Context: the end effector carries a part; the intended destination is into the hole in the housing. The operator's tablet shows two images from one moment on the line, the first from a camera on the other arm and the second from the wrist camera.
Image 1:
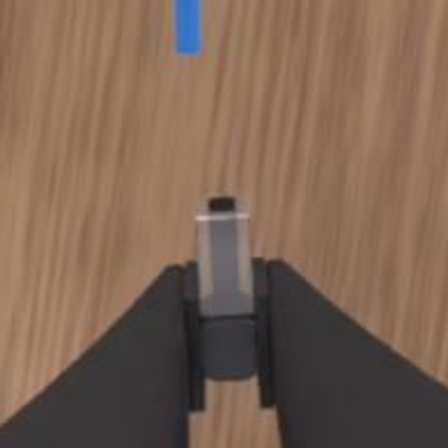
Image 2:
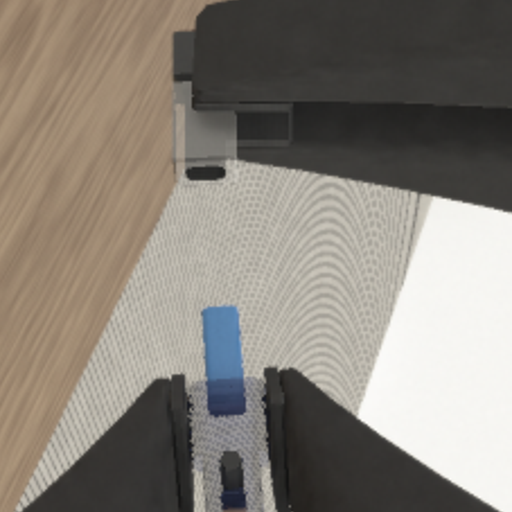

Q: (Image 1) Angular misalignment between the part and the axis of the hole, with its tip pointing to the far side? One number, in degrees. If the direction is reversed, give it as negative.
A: 3

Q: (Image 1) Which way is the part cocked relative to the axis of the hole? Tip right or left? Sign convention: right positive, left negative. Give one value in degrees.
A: -3

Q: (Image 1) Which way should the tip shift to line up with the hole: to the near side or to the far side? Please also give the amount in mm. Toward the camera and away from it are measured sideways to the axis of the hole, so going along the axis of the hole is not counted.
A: 1.6 mm to the far side
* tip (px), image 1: (187, 48)
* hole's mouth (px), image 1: (221, 204)
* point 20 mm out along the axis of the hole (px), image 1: (213, 49)
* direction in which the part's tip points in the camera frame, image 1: [0.02, 0.90, 0.44]
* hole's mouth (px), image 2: (205, 173)
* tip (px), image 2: (219, 311)
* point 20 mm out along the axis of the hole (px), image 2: (207, 297)
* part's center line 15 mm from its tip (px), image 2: (227, 407)
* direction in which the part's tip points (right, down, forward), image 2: [-0.03, -0.91, 0.42]
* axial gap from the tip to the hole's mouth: 20.7 mm
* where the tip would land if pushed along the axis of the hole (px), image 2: (217, 184)
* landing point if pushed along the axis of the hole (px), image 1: (197, 209)
